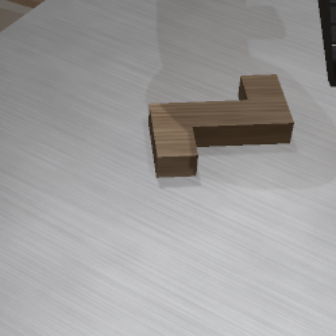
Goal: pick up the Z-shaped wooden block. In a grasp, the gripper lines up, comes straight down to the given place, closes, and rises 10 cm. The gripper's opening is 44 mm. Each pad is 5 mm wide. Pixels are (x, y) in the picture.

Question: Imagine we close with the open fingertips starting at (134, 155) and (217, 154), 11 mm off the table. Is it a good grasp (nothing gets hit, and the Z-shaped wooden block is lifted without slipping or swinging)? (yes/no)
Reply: yes
